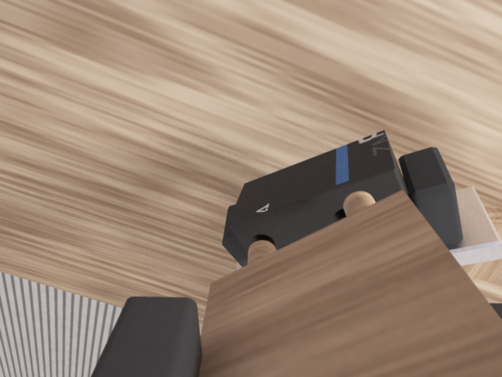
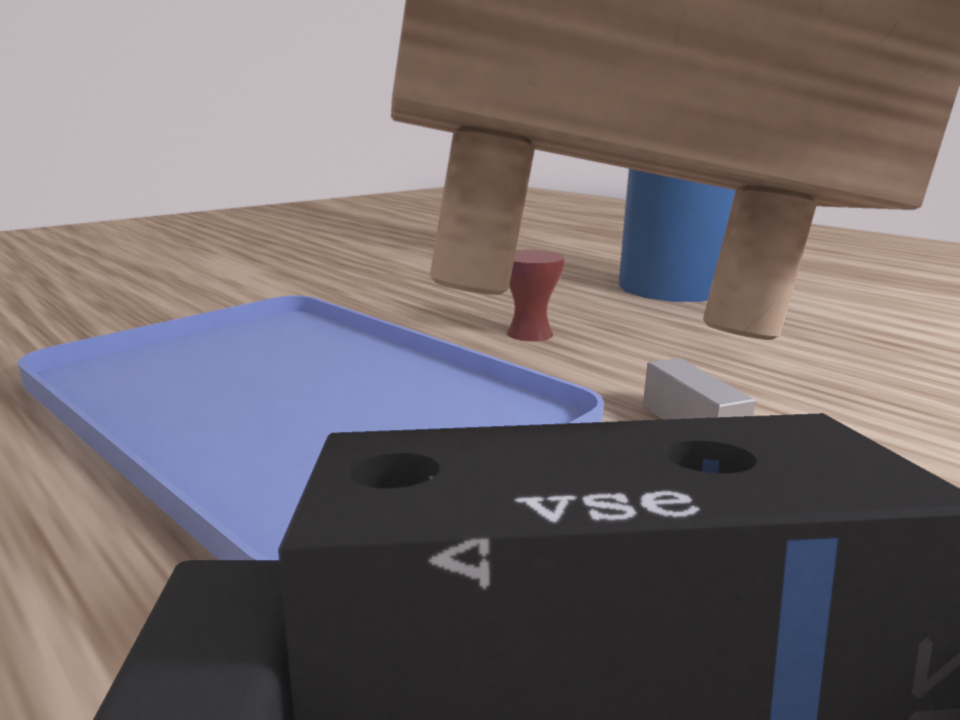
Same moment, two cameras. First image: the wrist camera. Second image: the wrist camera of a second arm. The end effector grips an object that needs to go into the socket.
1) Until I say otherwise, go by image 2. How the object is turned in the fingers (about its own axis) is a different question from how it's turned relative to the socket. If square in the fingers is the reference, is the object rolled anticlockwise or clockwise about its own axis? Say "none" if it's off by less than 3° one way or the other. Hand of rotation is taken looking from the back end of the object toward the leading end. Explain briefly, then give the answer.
Across its leading end, its midline runs from (430, 281) to (771, 337)
Square in the fingers, that would run from (449, 274) to (801, 354)
So it's rolled about 32° anticlockwise
Final answer: Anticlockwise
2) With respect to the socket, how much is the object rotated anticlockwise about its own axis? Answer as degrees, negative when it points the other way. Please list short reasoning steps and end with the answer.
Across its leading end, its midline runs from (430, 281) to (771, 337)
Matched to the socket, that would run from (429, 279) to (777, 339)
So it's rolled about 4° anticlockwise
Final answer: 4
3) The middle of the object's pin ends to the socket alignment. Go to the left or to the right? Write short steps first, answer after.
Leading end at (608, 310), socket at (554, 462)
Gap along the axis ≈ 13.4 mm
Pushed straight in, it lands at (605, 425)
Its miss has a component of 49.9 px to the right
Scale that way ≈ 9.41 px/mm
Offset = 49.9 / 9.41 = 5.3 mm
Final answer: Left
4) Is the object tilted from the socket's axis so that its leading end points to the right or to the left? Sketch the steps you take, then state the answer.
Leading end at (608, 310)
30 mm back along its center line: (673, 20)
If it were straight, that would be at (616, 14)
The difference has a component of 58.3 px to the right
At about 10.21 px/mm, that's 58.3 / 10.21 = 5.7 mm
Its back end leans asin(5.7 / 30) = 11° that way, so its leading end points to the left
Final answer: Left
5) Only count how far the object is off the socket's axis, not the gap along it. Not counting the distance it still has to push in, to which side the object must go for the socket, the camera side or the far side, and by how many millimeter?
To the camera side, 11.7 mm.
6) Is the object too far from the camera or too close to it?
Too far from the camera, by 11.7 mm.
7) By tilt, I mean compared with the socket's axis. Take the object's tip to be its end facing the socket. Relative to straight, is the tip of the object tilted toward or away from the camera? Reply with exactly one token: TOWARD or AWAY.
TOWARD
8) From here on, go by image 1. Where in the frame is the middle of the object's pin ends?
(308, 228)
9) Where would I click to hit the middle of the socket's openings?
(302, 232)
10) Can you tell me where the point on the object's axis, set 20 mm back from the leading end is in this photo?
(317, 273)
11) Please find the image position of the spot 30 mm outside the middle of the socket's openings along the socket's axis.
(293, 300)
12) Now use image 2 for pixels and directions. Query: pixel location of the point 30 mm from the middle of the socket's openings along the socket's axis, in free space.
(557, 148)
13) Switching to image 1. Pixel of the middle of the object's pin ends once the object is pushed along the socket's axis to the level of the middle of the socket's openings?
(311, 202)
